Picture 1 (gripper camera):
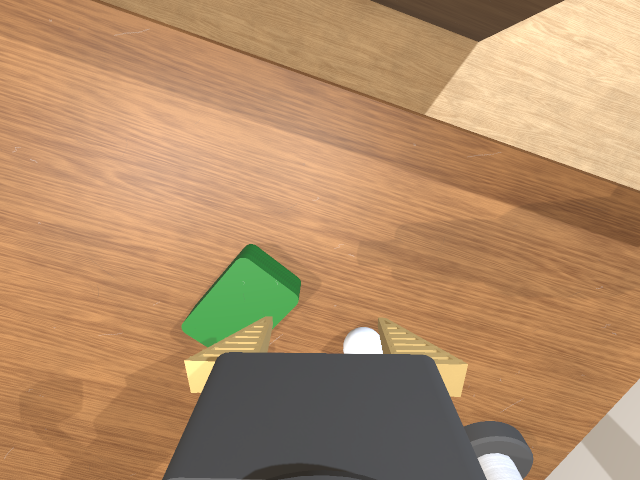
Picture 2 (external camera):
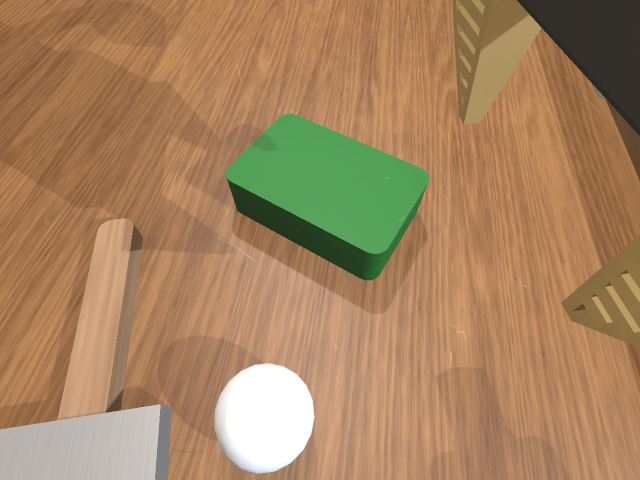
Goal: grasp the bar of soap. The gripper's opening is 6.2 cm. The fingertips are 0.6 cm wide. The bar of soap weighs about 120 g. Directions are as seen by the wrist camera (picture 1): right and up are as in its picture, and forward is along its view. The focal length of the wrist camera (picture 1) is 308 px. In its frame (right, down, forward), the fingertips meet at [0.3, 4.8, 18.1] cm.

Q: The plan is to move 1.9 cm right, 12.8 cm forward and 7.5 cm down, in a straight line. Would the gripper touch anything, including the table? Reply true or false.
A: true

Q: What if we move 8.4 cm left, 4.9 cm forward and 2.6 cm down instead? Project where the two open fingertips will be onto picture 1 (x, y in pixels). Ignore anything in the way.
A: [170, 337] and [252, 338]

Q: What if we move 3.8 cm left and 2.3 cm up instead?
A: [208, 281] and [313, 281]
